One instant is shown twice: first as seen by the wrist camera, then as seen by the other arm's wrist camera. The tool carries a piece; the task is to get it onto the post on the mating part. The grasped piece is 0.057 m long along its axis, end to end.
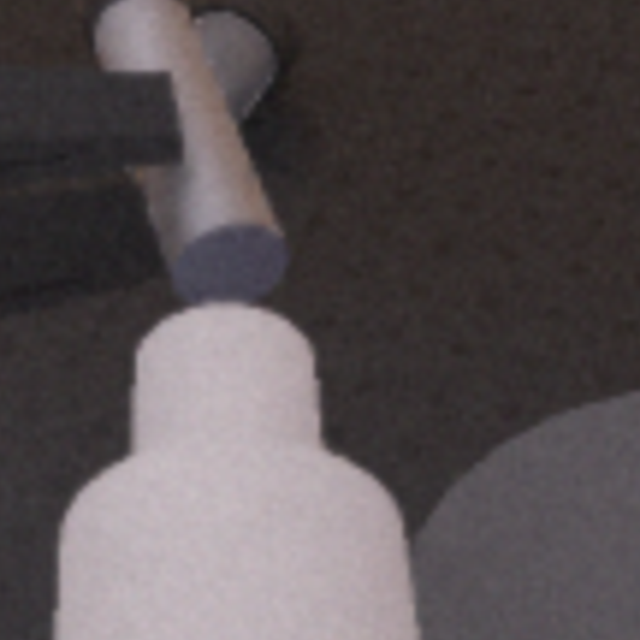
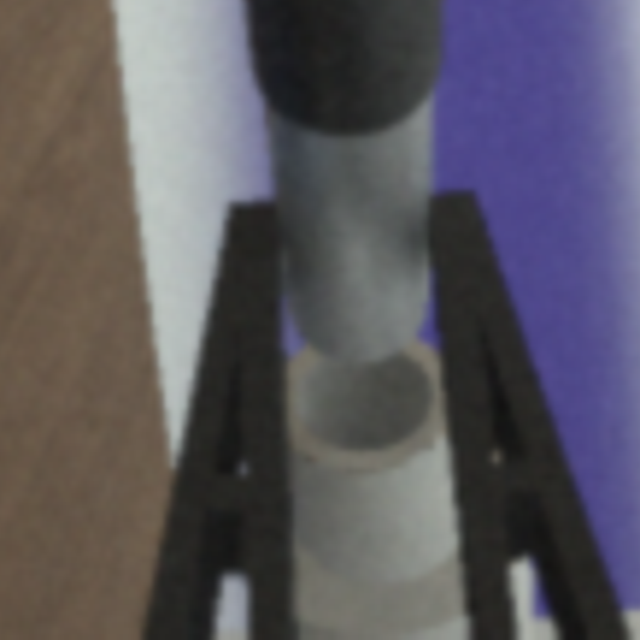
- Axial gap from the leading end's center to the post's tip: 12.5 mm
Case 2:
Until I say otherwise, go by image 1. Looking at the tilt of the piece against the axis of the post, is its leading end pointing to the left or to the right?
Right
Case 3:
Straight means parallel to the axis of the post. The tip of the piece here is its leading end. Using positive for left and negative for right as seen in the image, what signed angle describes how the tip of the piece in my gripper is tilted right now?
-12°
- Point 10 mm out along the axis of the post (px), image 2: (359, 347)
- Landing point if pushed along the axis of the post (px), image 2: (361, 343)
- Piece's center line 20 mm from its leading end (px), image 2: (379, 508)
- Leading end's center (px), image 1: (224, 366)
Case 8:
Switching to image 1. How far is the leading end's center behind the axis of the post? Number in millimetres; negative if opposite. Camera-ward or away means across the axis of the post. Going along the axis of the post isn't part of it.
-0.8
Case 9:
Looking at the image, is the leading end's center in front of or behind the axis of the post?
In front
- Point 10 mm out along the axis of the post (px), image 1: (258, 339)
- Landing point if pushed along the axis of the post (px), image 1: (191, 274)
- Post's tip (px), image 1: (230, 266)
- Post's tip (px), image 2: (357, 301)
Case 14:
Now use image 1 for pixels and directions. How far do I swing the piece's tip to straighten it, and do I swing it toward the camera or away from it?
5°, toward the camera
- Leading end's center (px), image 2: (364, 396)
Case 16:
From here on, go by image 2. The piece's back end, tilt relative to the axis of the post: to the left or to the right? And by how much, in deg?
Right, 3 degrees
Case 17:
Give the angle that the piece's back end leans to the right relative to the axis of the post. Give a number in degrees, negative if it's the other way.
+3
